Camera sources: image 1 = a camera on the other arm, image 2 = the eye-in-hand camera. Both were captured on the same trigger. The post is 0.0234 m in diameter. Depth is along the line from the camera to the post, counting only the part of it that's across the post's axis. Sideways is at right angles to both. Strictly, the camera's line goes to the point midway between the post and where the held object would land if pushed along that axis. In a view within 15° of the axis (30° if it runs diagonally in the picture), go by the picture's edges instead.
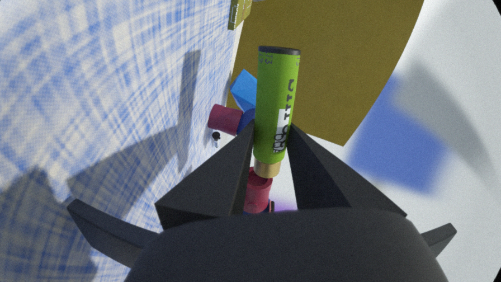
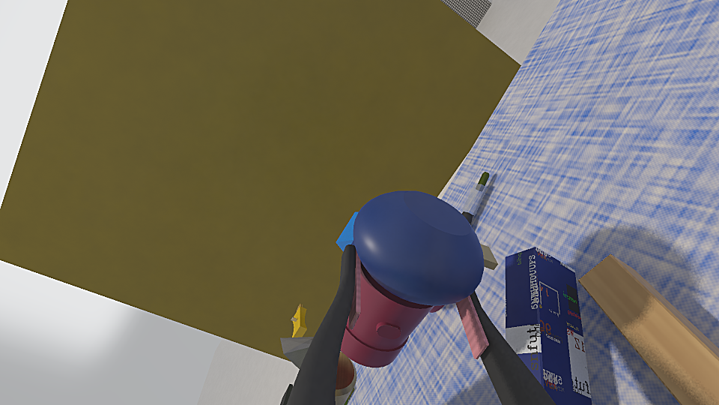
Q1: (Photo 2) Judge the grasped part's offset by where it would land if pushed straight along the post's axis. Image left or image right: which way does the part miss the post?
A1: Image right
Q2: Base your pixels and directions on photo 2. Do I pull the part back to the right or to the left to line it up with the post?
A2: left
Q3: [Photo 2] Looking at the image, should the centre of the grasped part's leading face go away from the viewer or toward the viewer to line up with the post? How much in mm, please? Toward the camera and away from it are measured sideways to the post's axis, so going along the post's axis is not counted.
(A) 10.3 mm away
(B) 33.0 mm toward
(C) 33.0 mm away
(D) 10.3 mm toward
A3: D
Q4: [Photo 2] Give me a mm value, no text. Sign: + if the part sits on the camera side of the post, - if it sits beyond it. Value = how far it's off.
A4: -10.3
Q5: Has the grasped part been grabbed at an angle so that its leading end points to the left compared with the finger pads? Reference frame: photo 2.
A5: Yes
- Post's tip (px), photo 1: [266, 170]
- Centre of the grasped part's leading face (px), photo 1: [256, 177]
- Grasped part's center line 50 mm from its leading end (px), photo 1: [251, 206]
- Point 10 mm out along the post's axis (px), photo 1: [265, 178]
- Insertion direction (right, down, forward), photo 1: [0.03, -0.83, -0.55]
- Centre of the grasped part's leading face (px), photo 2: [365, 333]
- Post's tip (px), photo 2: [334, 368]
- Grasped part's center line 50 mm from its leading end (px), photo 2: [413, 251]
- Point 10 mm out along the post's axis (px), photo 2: [340, 354]
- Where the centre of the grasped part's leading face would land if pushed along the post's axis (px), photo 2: [352, 357]
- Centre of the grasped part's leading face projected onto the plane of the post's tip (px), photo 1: [257, 163]
